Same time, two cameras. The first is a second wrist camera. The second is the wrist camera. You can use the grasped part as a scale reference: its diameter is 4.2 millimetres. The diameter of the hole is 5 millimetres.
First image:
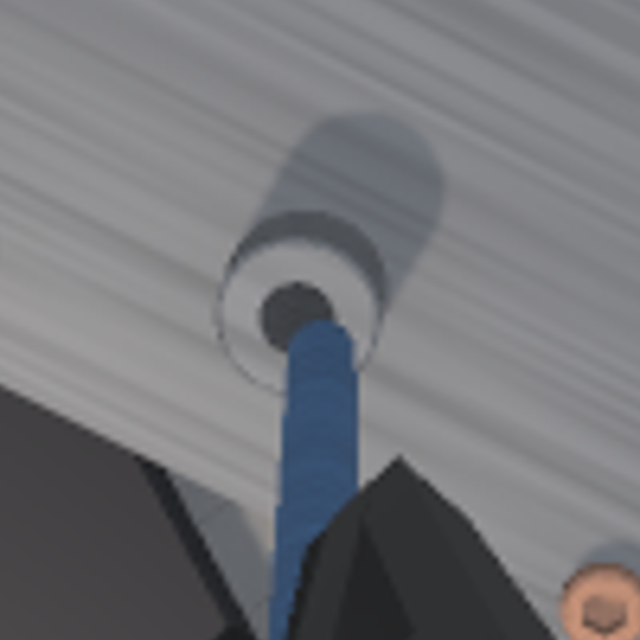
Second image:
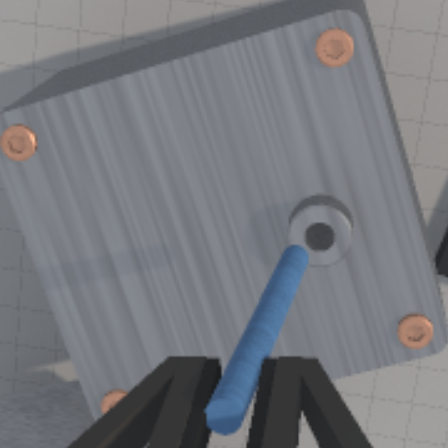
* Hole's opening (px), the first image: [297, 319]
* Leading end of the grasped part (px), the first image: [322, 353]
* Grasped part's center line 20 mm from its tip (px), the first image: [318, 458]
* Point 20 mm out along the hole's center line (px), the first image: [266, 424]
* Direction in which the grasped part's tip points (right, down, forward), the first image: [0.02, -0.31, 0.95]
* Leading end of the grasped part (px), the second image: [295, 257]
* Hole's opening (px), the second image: [319, 237]
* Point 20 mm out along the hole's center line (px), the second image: [315, 275]
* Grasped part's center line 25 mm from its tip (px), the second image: [272, 308]
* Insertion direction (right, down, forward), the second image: [0.09, -0.34, 0.93]
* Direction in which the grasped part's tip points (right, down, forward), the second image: [0.17, -0.31, 0.93]
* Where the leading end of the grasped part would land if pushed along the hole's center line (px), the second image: [299, 233]
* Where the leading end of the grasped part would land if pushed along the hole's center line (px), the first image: [338, 289]
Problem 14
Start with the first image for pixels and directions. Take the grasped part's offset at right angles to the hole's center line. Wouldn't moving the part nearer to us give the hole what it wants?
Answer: No
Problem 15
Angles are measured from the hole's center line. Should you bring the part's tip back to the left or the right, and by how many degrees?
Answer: The right, 4°
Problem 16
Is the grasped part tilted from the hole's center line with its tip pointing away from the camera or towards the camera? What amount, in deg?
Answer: 3 degrees away
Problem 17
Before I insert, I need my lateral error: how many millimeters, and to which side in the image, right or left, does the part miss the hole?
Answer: 2.0 mm, right
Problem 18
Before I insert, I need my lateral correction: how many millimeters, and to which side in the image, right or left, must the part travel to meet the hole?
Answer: 2.0 mm, left
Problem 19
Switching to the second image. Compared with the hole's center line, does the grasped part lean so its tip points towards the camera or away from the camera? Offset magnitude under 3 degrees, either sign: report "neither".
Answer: neither
